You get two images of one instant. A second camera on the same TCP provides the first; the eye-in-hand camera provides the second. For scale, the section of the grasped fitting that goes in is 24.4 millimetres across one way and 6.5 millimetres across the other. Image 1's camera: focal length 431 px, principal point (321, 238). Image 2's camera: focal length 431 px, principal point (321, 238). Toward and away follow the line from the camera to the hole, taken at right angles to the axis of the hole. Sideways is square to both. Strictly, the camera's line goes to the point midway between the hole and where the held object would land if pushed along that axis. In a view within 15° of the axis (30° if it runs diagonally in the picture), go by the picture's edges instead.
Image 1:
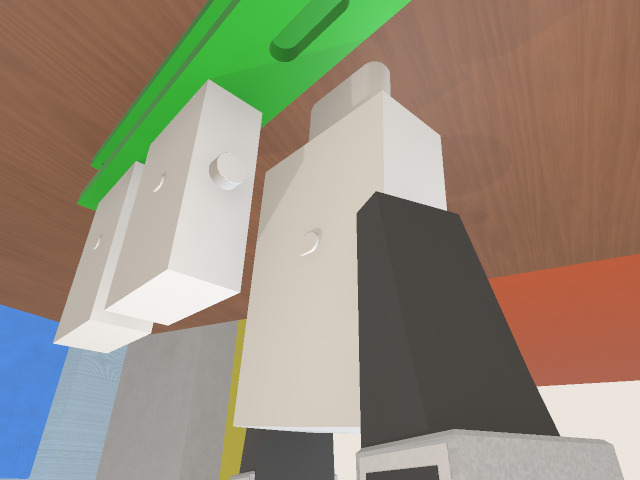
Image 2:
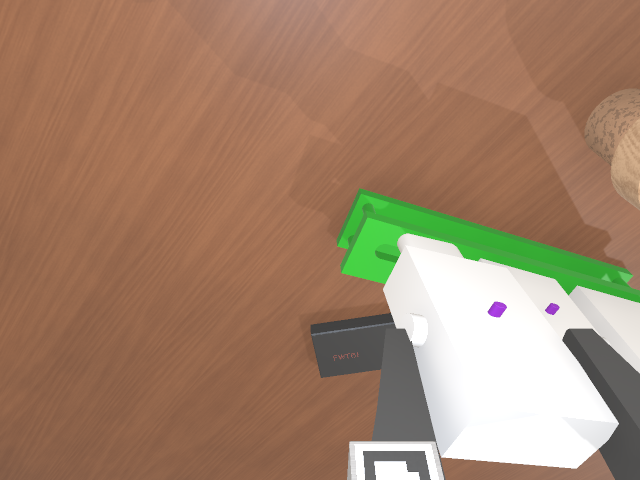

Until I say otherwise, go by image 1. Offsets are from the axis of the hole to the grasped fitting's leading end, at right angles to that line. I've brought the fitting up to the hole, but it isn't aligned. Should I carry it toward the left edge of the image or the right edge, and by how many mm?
The left edge, 10 mm
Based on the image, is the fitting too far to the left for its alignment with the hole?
No
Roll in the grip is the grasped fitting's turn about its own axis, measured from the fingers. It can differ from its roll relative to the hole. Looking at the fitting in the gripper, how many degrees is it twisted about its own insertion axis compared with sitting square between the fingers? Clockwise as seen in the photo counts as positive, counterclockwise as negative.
18°
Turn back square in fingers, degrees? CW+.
-18°
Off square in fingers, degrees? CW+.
+18°
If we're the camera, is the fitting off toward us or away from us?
away from us
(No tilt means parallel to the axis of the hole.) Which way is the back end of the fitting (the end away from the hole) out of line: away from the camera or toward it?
Away from the camera
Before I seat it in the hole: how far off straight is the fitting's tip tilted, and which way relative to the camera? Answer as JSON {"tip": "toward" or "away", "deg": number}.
{"tip": "toward", "deg": 3}
